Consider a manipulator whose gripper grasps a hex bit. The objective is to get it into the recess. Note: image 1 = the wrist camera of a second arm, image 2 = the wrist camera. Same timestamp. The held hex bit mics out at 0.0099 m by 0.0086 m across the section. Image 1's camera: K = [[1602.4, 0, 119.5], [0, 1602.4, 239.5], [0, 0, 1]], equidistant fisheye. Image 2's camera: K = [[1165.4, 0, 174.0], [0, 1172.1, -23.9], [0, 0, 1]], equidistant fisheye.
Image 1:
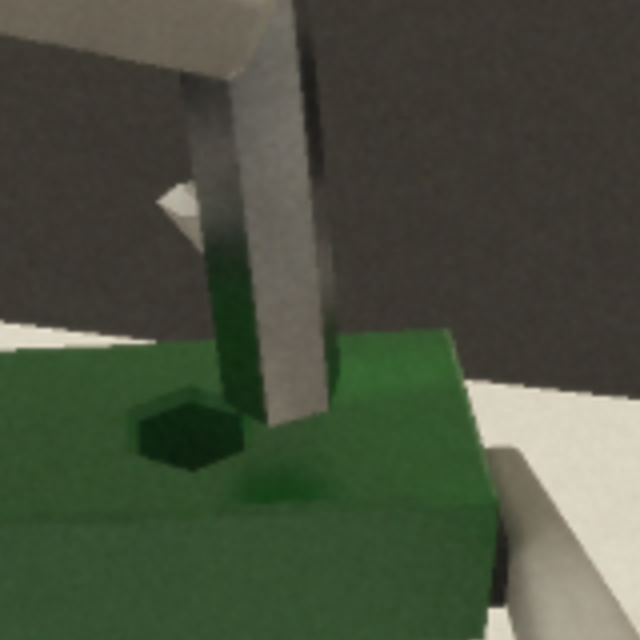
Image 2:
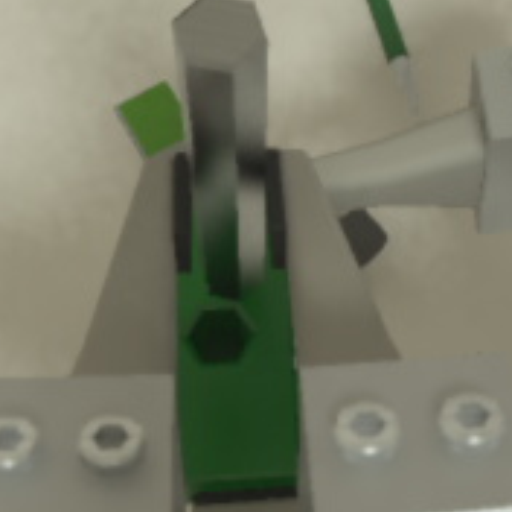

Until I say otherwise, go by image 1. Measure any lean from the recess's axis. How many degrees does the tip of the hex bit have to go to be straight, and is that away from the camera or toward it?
4°, toward the camera
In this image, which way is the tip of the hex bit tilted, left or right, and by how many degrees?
Right, 4 degrees
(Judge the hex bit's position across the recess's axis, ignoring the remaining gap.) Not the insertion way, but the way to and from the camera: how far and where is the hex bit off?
2.5 mm too close to the camera
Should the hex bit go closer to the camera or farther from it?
Farther
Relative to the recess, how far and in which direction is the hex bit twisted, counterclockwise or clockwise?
It's twisted 17° clockwise.
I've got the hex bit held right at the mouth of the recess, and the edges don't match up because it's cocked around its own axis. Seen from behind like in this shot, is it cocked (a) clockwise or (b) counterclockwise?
a
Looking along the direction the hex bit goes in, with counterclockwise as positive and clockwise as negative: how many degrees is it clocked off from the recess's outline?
-17°
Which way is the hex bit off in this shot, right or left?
It's off to the right.
